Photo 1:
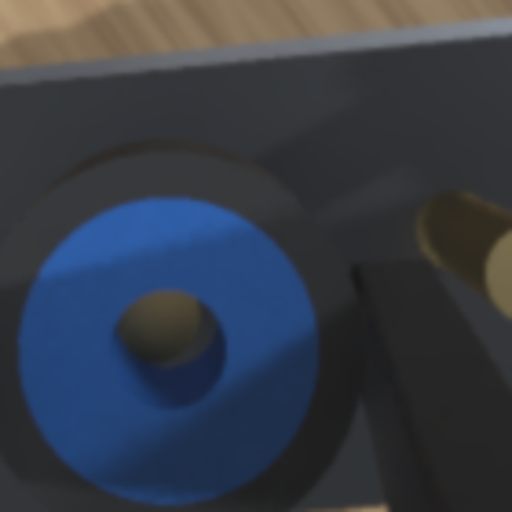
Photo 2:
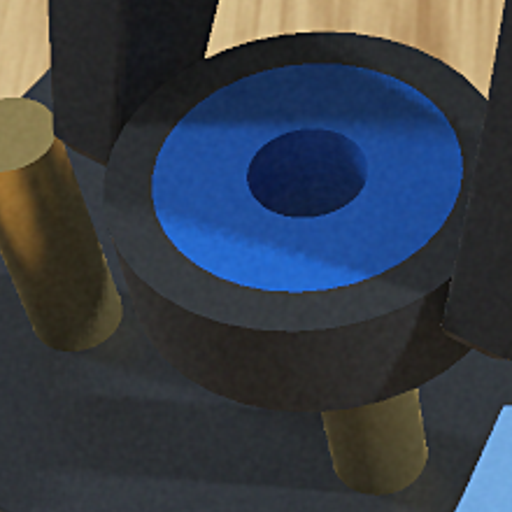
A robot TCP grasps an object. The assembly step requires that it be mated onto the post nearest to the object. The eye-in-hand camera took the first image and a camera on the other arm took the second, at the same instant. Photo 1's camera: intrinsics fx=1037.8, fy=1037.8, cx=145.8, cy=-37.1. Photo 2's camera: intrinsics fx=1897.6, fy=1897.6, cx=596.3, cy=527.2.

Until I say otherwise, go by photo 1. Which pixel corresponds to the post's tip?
(151, 314)

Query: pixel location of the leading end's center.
(166, 313)

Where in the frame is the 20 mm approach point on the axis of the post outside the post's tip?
(150, 376)

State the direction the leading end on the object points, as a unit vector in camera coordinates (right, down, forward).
[0.01, 0.07, 1.00]

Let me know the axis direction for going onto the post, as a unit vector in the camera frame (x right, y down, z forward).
[0.01, 0.09, 1.00]

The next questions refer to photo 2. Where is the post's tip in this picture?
(345, 282)

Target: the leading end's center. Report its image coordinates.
(324, 263)

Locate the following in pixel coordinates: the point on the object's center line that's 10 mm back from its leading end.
(310, 185)

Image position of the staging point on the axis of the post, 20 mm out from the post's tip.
(314, 124)

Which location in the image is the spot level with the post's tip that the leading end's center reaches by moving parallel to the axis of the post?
(328, 279)

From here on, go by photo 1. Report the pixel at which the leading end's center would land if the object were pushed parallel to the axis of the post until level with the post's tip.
(166, 308)

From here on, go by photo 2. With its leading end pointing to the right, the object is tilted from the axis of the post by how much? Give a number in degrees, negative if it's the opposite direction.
-1

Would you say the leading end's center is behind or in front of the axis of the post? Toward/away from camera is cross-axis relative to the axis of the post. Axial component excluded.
Behind

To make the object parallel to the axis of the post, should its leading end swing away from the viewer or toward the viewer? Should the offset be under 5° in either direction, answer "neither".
neither
